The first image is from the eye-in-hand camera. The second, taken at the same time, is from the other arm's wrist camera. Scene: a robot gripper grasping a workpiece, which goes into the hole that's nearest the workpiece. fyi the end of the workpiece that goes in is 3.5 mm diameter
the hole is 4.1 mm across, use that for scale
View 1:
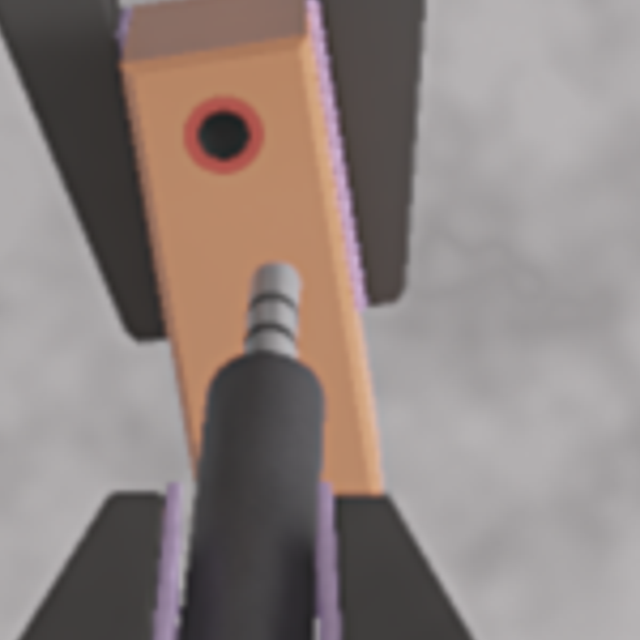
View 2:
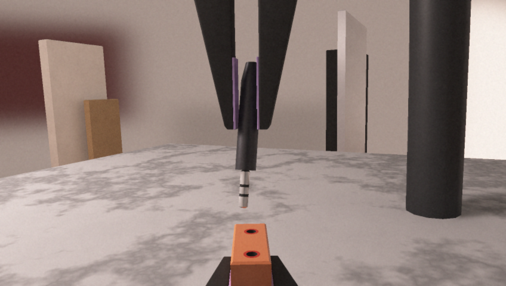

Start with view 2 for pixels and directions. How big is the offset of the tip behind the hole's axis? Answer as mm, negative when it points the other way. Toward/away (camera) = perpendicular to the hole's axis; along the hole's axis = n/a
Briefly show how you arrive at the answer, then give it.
View 2: tip at [243, 207], hole at [251, 254]
View 1: tip at [275, 279], hole at [223, 135]
Let g be the gap along the axis, d the offset away from view 2's camera, and s the offset to the right in view 2
s ≈ -2.9 mm
In view 2 it looks 16.6 mm out along the axis: 0.91 g + 0.42 d = 16.6
In view 1 it looks 9.6 mm out along the axis: 0.31 g + 0.93 d + 0.2 s = 9.6
Solving: g = 15.6 mm, d = 5.8 mm
Answer: 5.8

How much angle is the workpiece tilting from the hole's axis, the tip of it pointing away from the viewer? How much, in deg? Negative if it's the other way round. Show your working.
If it were straight, the workpiece would be seen about 72° from end-on
It's seen about 83° from end-on
Its back end leans 83 - 72 = 11° away from the viewer, so its tip points toward the viewer
Answer: -11

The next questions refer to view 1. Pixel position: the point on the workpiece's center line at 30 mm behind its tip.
[252, 568]

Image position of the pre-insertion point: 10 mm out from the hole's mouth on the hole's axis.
[221, 179]

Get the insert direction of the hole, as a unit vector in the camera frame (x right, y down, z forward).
[-0.04, -0.13, 0.99]

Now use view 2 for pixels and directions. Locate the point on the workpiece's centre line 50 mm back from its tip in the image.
[251, 75]

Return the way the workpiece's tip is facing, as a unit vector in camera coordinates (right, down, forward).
[-0.06, 1.00, -0.06]

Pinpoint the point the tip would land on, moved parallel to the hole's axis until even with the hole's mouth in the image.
[243, 247]

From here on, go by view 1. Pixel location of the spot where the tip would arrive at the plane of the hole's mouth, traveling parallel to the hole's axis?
[274, 201]

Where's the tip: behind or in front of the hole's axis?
behind
